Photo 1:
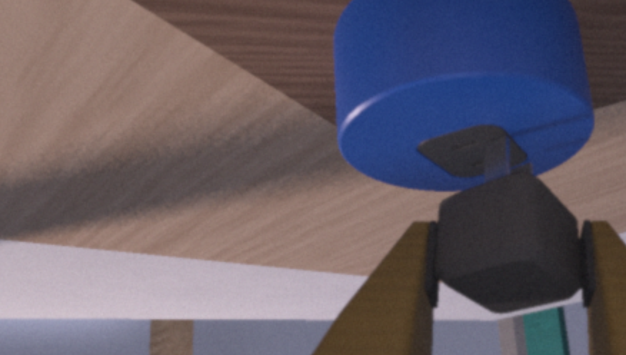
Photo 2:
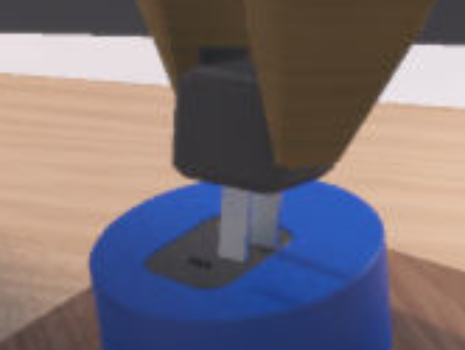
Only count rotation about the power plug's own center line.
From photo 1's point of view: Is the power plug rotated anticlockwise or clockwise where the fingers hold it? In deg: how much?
30.7° anticlockwise

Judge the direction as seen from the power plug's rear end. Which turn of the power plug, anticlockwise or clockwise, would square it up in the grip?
clockwise
